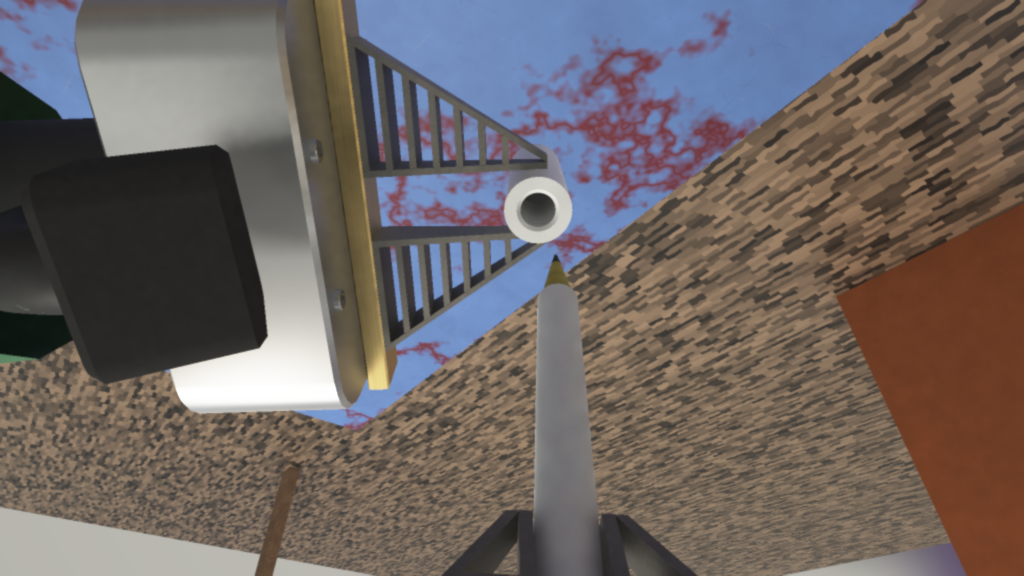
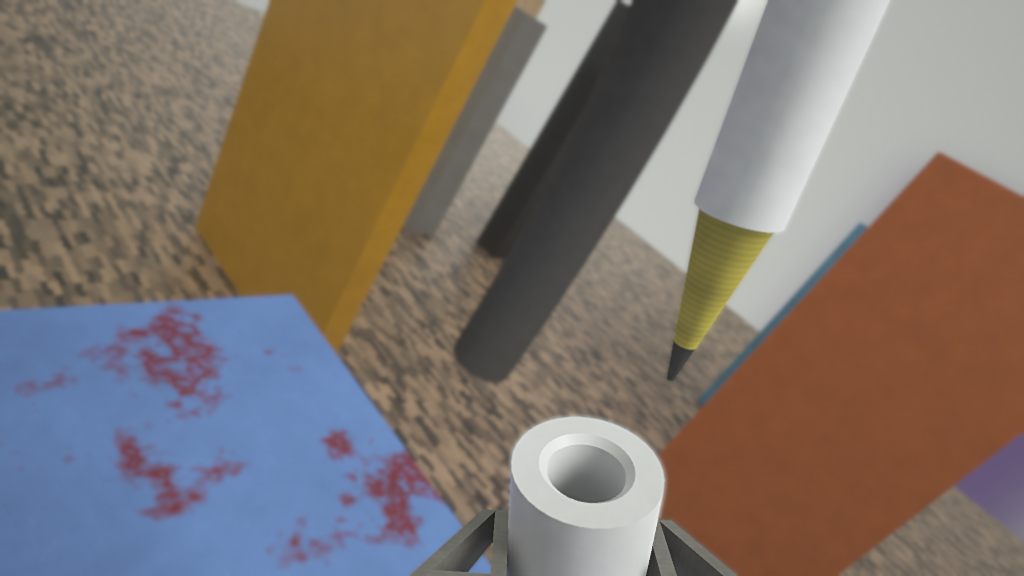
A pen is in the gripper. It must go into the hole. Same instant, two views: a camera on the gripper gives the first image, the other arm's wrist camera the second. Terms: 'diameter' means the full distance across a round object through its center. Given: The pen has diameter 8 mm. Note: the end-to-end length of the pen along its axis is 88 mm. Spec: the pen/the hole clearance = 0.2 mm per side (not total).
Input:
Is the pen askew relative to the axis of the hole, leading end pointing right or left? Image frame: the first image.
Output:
right

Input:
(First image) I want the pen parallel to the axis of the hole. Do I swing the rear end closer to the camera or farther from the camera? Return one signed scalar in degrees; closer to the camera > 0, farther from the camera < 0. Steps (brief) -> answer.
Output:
Leading end at (555, 255)
50 mm back along its center line: (561, 413)
If it were straight, that would be at (572, 370)
The difference has a component of 44.7 px farther from the camera
At about 5.76 px/mm, that's 44.7 / 5.76 = 7.8 mm
Its rear end leans asin(7.8 / 50) = 9° that way, so its leading end points closer to the camera
Answer: 9

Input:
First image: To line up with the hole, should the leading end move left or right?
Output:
left

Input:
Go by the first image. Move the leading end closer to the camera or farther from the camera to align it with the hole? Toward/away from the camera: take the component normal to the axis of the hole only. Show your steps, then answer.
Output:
The first image: leading end at (555, 255), hole at (538, 210)
The second image: leading end at (670, 379), hole at (586, 465)
Let g be the gap along the axis, d the offset away from the first image's camera, and s the offset to the right in the first image
s ≈ 2.9 mm
In the first image it looks 10.4 mm out along the axis: 0.26 g + 0.97 d - 0.04 s = 10.4
In the second image it looks 10.1 mm out along the axis: 0.73 g + 0.19 d + 0.66 s = 10.1
Solving: g = 9.0 mm, d = 8.4 mm
Answer: closer
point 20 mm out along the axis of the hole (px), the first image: (540, 236)
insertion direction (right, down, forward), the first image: [0.04, -0.38, 0.92]
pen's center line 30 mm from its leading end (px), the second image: (792, 81)
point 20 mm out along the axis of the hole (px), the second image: (607, 298)
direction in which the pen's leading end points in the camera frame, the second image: [-0.19, 0.87, 0.47]
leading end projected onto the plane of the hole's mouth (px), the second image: (657, 445)
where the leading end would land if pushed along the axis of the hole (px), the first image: (553, 243)

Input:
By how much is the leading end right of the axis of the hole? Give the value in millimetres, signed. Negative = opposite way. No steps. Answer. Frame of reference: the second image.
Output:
7.0

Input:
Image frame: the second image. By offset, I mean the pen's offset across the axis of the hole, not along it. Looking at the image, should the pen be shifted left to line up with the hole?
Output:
Yes
